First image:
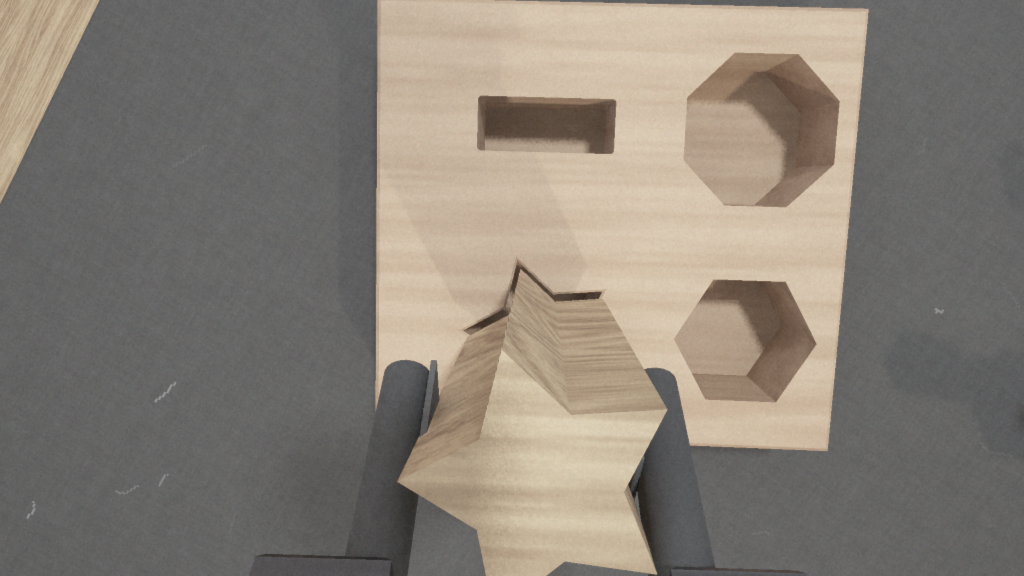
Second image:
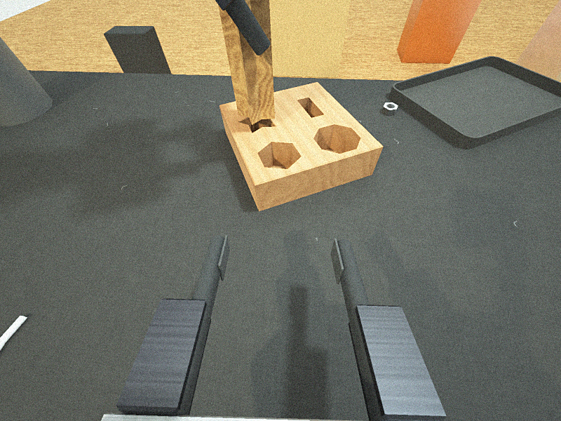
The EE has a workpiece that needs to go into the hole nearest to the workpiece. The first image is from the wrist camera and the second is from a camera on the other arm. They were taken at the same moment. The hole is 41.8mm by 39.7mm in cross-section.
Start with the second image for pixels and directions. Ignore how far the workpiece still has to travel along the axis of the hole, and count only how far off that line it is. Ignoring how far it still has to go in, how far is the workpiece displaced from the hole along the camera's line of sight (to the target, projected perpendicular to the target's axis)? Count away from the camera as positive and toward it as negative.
-0.7 mm

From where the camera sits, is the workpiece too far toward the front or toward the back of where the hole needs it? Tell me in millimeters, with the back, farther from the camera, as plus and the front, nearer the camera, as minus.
-0.7 mm
